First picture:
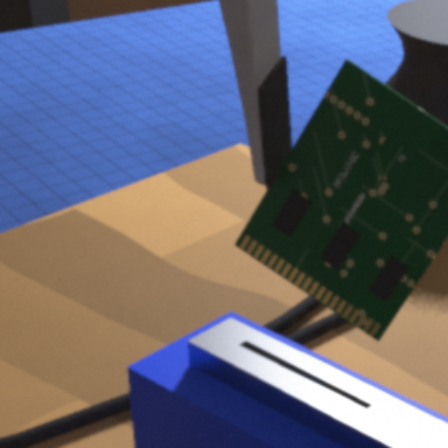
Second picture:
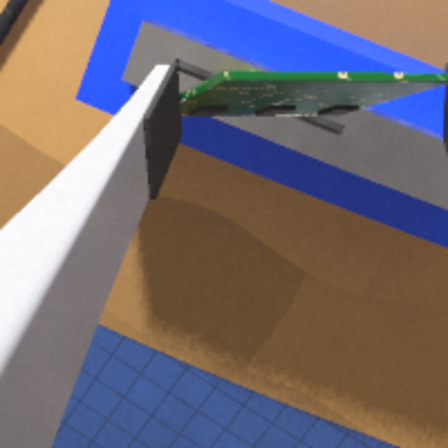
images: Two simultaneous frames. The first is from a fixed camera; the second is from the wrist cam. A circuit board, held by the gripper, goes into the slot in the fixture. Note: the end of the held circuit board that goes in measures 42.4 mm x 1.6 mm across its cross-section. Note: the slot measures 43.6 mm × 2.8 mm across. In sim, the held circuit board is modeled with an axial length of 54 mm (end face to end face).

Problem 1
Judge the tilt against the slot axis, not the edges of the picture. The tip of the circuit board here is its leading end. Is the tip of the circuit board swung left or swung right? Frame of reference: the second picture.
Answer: It's swung left.
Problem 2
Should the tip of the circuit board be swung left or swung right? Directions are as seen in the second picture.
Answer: It should be swung right.
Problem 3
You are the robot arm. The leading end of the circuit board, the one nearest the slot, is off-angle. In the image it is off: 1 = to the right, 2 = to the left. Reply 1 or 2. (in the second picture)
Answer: 2
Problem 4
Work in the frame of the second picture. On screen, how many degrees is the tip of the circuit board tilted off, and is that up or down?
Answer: 15°, down
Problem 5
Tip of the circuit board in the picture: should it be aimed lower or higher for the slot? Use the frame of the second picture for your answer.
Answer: higher
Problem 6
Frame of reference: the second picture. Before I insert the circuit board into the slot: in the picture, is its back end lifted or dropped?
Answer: Lifted
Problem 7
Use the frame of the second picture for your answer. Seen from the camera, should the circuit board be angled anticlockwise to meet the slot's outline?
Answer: No
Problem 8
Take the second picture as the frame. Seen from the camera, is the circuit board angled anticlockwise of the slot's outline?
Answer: Yes
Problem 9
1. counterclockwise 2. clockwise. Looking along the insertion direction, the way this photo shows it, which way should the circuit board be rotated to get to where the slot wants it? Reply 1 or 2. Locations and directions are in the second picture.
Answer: 2
